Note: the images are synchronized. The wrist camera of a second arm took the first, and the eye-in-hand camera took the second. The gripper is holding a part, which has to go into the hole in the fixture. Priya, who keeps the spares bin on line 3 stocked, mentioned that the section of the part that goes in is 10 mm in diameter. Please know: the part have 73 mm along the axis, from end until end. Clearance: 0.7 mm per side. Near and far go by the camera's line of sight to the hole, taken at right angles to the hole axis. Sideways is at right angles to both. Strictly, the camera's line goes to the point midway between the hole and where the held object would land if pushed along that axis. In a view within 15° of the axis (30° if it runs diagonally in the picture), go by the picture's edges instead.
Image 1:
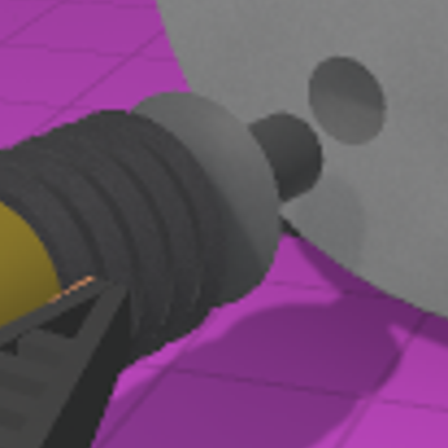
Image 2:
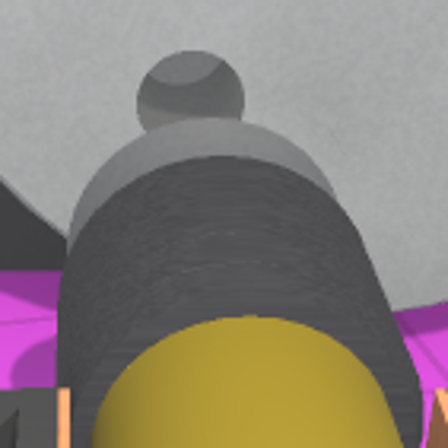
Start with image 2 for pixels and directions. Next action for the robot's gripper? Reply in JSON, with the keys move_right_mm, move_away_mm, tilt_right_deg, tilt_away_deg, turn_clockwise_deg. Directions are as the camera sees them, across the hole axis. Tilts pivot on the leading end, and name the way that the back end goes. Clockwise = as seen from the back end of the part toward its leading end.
{"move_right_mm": 1.0, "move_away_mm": -2.5, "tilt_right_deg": -1, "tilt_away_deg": 4, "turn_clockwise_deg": 0}
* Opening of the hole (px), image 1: [346, 100]
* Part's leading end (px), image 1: [289, 152]
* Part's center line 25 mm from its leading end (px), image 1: [164, 211]
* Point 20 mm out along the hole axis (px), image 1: [256, 154]
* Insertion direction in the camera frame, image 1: [0.56, -0.19, 0.80]
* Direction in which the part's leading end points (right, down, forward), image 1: [0.56, -0.12, 0.82]
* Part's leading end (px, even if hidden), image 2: [191, 175]
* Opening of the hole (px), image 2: [190, 103]
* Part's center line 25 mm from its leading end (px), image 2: [209, 276]
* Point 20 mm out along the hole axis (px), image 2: [203, 183]
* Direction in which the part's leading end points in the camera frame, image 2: [0.00, -0.51, 0.86]
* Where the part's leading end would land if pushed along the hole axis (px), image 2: [184, 126]
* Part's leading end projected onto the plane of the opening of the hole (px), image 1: [343, 120]

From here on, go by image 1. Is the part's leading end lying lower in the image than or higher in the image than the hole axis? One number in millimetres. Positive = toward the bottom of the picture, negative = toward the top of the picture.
1.8

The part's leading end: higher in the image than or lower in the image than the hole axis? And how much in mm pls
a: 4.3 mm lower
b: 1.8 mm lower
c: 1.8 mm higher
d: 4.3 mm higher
b
